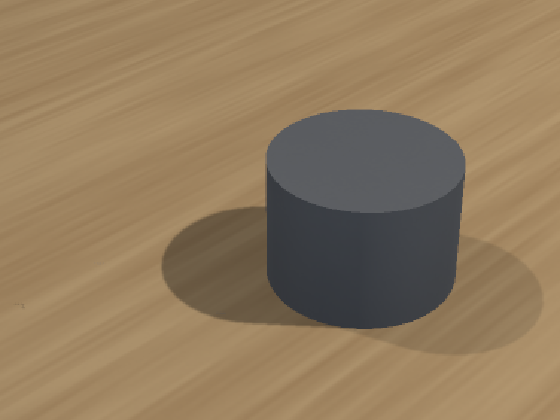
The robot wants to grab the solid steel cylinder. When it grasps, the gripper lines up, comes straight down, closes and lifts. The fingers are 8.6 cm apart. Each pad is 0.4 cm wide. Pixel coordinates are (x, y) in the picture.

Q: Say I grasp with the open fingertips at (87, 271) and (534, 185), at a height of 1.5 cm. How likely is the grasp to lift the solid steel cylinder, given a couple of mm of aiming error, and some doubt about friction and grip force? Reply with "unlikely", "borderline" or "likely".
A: borderline
